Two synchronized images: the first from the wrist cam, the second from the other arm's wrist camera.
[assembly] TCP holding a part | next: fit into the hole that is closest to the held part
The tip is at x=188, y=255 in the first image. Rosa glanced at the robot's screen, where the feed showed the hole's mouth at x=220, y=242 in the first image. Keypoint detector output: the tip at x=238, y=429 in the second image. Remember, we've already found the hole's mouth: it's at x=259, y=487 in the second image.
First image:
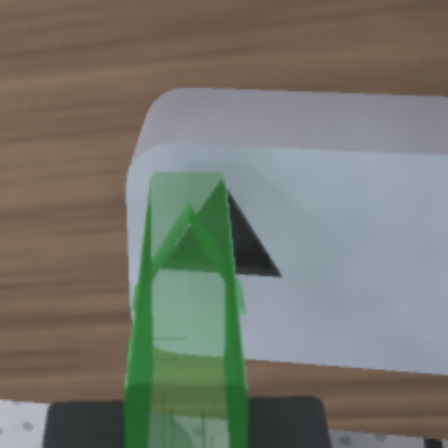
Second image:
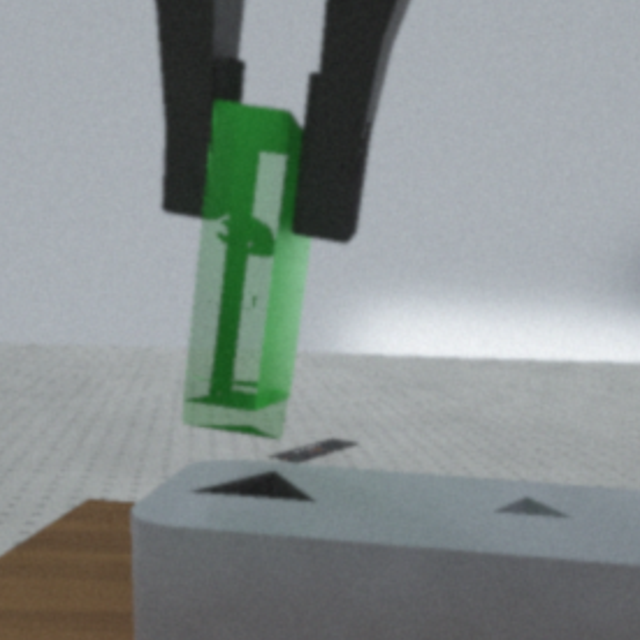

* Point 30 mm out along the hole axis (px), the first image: x=211, y=360
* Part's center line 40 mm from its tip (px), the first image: x=187, y=430
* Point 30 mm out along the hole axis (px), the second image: x=263, y=330
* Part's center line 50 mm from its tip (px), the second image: x=271, y=161
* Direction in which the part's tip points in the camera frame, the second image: [-0.14, 0.97, 0.21]
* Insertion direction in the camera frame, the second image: [-0.05, 0.96, 0.29]
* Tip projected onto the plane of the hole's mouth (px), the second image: x=237, y=480
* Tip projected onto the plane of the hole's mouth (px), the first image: x=193, y=222

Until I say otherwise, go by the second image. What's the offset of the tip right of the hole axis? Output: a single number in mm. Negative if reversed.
-4.3

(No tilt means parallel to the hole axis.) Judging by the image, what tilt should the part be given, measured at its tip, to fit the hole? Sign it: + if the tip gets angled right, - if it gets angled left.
6°

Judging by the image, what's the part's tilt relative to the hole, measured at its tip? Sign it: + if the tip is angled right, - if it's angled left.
-6°

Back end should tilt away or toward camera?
toward

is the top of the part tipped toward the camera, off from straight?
no

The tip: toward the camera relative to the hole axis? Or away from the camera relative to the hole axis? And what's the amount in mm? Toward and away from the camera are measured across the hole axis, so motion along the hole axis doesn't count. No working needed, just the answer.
Away, 5.4 mm

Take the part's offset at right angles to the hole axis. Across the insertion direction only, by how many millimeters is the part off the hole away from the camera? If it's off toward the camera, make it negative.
+5.4 mm

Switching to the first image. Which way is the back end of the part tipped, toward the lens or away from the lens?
Toward the lens

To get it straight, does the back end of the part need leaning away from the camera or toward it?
Away from the camera

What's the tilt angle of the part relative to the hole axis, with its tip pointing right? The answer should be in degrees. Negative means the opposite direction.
-5

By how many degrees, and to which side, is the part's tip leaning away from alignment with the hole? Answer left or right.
5 degrees, left
